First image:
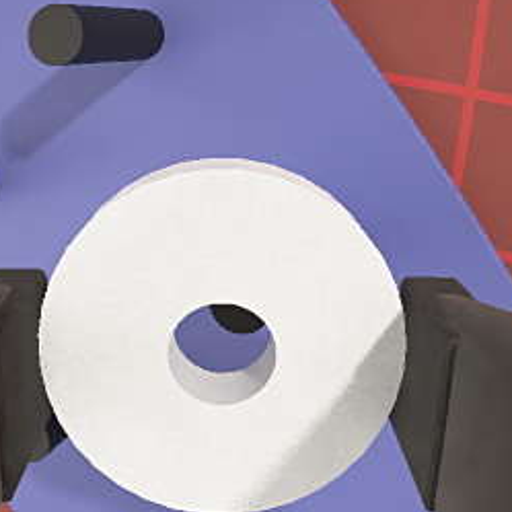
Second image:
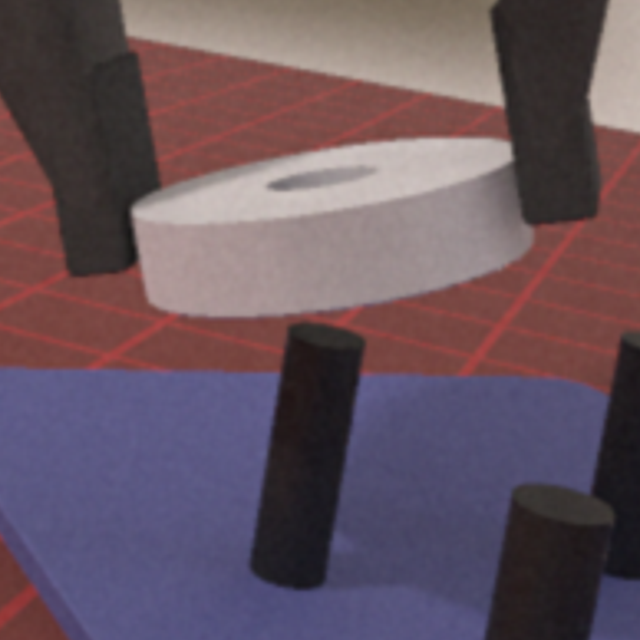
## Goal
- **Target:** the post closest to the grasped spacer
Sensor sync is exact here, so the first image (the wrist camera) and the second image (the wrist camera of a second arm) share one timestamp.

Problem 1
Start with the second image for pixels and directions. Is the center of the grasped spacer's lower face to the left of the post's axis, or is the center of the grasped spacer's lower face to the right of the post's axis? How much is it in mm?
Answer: 0 mm

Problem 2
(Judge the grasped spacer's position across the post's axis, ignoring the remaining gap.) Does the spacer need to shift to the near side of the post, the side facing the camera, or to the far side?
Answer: near

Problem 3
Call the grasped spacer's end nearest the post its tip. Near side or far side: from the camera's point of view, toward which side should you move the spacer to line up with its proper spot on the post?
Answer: Near side

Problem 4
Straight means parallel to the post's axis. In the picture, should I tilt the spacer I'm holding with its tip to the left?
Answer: Yes

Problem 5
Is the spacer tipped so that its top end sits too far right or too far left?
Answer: left

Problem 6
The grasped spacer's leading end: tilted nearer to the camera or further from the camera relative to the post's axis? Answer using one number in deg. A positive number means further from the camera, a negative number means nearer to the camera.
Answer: -1

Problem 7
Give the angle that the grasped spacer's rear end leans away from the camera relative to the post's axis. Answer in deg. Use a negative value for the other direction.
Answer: 1

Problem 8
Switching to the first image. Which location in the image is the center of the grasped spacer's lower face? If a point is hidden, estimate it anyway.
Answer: (222, 327)

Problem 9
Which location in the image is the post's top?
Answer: (239, 303)

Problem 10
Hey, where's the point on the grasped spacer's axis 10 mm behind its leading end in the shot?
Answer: (222, 352)

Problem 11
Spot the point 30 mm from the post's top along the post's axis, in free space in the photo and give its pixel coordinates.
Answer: (158, 380)

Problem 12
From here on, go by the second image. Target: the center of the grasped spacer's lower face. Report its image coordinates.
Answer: (336, 266)

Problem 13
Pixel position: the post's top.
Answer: (326, 335)

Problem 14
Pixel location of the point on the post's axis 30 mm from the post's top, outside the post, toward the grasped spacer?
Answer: (367, 91)

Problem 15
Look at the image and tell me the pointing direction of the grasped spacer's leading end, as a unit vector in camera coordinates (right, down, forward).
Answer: [0.18, 0.98, 0.09]

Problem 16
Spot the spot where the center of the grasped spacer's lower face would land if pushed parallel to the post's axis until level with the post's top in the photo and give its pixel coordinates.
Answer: (325, 332)

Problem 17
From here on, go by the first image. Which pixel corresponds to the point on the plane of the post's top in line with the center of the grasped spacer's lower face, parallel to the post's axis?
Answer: (241, 308)

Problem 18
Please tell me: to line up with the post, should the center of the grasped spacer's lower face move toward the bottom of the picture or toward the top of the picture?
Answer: Up
